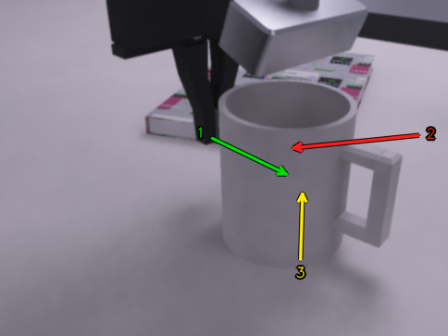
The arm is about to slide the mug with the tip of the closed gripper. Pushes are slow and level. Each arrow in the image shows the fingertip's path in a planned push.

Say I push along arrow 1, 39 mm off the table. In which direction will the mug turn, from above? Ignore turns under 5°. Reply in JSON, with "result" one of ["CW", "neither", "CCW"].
{"result": "neither"}
